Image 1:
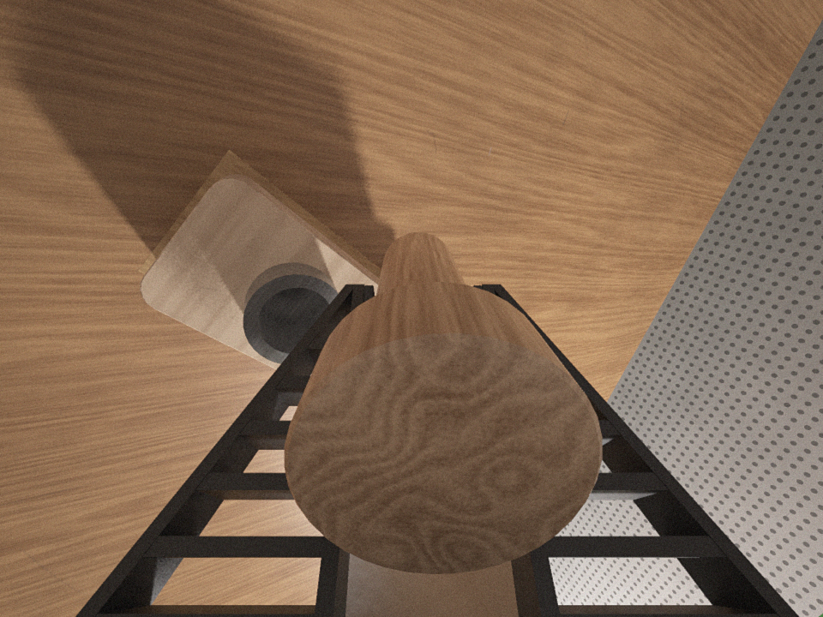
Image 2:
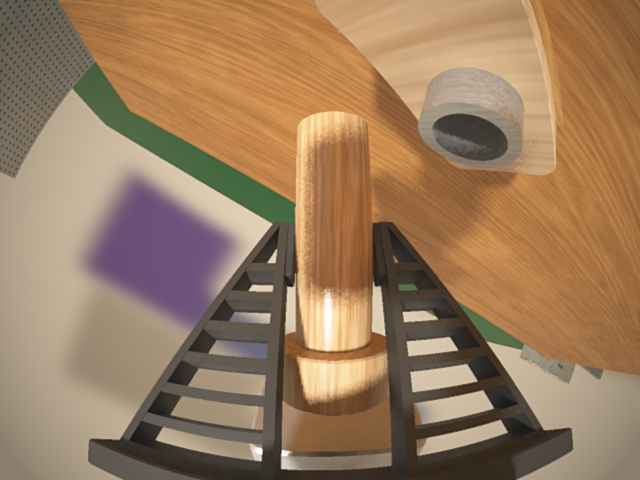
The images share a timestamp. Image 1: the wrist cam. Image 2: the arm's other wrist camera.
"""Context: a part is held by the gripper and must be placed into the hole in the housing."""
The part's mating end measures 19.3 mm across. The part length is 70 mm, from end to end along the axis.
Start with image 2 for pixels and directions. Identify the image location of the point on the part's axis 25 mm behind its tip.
(333, 218)
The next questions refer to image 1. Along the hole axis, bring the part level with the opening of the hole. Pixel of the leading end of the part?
(411, 262)
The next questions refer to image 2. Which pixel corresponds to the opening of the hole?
(469, 139)
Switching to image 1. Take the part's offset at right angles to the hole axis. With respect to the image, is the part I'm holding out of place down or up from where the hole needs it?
up
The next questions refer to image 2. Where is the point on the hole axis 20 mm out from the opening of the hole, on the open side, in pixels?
(453, 213)
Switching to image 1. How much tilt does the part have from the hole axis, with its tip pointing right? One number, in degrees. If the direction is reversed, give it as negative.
+20.5
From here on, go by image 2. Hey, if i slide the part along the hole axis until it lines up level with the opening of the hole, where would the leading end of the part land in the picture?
(338, 114)
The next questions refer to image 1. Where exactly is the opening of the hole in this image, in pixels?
(297, 321)
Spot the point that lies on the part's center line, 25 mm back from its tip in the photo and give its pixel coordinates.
(421, 300)
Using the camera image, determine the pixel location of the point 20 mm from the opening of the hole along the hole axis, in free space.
(305, 358)
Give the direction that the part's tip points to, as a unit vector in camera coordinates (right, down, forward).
[0.00, -0.39, 0.92]
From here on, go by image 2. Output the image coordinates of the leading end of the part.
(332, 129)
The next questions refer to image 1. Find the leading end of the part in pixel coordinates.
(417, 267)
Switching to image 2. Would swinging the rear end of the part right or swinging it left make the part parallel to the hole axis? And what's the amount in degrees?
20.3 degrees left
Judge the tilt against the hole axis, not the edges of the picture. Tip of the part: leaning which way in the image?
Left
